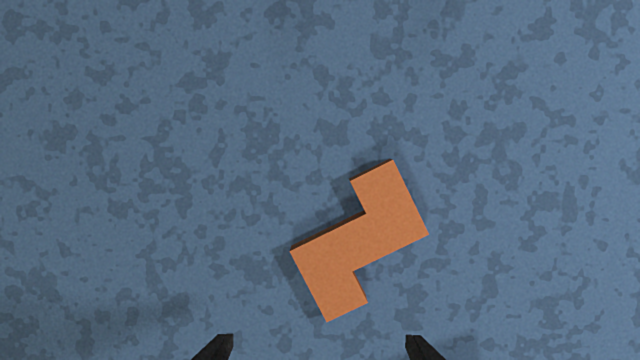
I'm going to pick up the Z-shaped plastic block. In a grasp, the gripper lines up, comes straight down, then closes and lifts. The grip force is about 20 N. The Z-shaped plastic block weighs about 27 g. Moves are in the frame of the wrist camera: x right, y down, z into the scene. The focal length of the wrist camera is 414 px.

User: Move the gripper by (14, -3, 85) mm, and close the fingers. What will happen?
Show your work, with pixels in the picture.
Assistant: Open fingertips: (292, 273) and (398, 274)
Their height above the table: 8 mm
Way in: clear.
The fingers overlap it by 3 mm from their tips.
Width at the pads: 30 mm
Once gripped, the pads press on it about 25° from head-on.
Weight: about 27 g
Center of mass: (358, 240), 23 mm horizontally from the middle of where it's gripped
The pads can hold that.
Answer: It's held firmly, and lifts cleanly.

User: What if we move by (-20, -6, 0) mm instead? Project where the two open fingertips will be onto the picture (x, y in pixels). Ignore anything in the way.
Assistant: (175, 321) and (346, 322)

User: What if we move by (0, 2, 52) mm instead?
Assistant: (257, 301) and (382, 301)

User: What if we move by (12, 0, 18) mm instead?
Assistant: (276, 321) and (428, 322)
